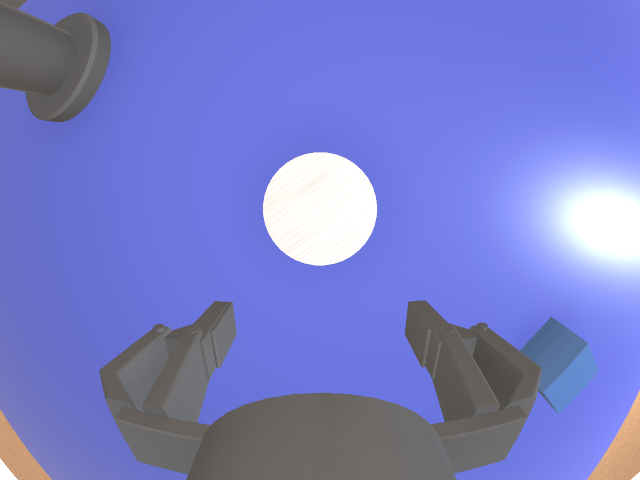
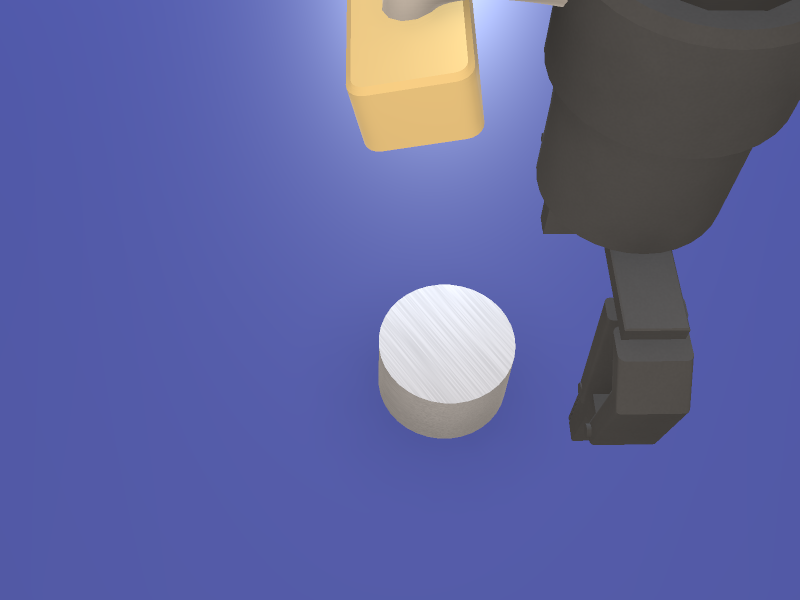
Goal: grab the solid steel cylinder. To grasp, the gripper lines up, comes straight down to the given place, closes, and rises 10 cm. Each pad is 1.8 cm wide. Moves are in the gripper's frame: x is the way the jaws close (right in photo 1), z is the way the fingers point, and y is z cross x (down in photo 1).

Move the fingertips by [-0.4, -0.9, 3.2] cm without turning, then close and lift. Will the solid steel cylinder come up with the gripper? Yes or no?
No
